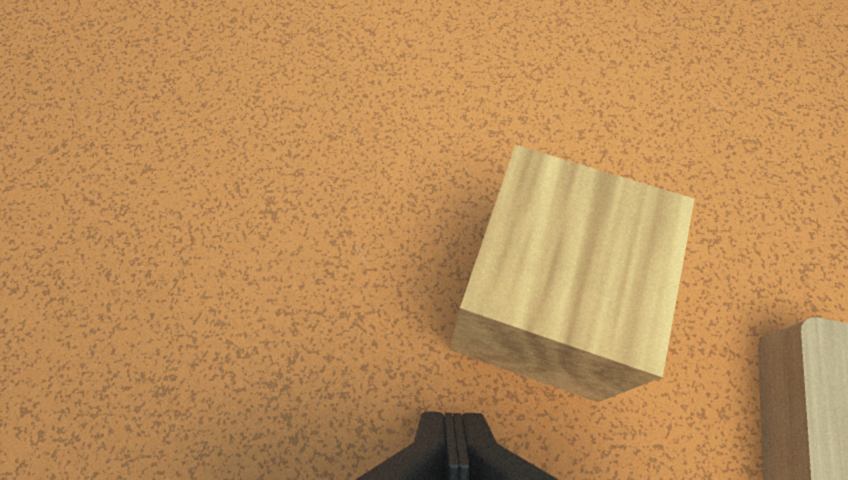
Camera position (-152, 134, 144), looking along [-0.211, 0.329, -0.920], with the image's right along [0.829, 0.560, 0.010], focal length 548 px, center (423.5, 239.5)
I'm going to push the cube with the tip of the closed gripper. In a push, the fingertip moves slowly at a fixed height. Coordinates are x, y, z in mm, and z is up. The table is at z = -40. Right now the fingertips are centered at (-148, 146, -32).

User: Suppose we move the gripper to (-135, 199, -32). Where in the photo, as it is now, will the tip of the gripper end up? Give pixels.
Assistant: (572, 324)

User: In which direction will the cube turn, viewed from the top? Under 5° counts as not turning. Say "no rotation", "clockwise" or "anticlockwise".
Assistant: anticlockwise
